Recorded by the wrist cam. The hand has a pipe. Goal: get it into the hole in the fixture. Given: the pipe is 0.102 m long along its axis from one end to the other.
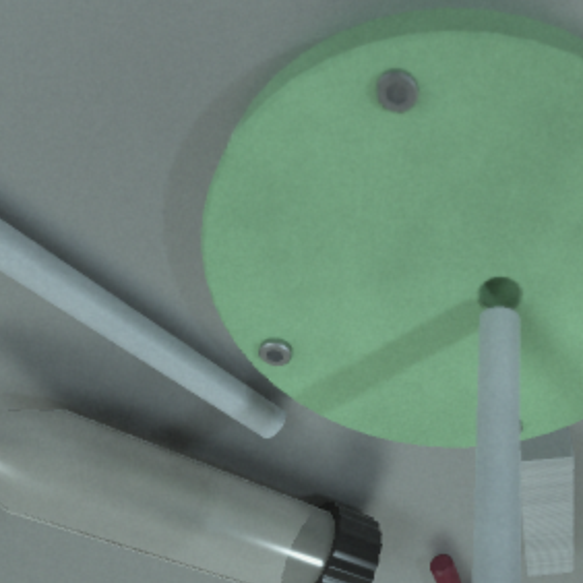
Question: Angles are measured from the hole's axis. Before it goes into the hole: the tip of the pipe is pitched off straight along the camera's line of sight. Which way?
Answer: Toward the lens
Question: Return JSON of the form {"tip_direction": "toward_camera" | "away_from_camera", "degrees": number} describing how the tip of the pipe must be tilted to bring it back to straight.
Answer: {"tip_direction": "away_from_camera", "degrees": 17}
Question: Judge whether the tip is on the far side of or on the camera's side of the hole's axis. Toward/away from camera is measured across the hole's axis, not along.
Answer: Far side
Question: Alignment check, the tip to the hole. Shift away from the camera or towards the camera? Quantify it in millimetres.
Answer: 3 mm towards
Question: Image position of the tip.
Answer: (499, 318)
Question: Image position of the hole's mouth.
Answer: (499, 295)
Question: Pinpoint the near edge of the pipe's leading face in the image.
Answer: (497, 307)
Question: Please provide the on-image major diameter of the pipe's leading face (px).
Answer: 40
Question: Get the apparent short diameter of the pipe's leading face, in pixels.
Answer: 21
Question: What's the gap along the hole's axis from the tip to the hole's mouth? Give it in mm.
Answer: 4 mm
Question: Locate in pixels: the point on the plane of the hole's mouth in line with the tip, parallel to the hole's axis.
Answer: (498, 305)
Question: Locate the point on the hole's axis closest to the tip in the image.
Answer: (500, 307)
